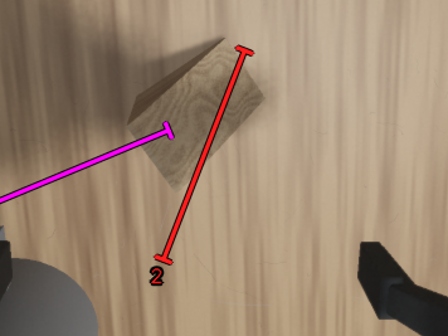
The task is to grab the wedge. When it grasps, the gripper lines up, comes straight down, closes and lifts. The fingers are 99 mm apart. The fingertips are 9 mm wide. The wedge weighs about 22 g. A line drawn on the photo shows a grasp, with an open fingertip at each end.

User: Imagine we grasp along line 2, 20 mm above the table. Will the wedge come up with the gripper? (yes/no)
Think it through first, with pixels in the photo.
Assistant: Open fingertips: (163, 259) and (244, 50)
Way in: clear.
The fingers overlap it by 19 mm from their tips.
They meet a corner or a slope.
That's too steep for friction to hold.
Answer: no
